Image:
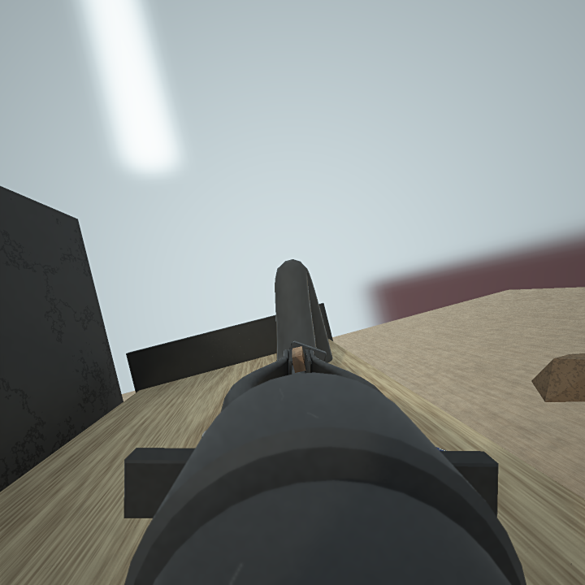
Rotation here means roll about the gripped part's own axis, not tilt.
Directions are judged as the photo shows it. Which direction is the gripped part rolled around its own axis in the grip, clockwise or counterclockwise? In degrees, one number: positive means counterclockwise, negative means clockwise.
+15
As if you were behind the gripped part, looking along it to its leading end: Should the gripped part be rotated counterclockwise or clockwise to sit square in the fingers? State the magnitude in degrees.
clockwise, 15°
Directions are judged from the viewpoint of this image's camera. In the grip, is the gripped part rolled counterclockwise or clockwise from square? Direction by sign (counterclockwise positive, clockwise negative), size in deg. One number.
+15
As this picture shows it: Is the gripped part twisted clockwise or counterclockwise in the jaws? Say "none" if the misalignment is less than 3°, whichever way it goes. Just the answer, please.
counterclockwise
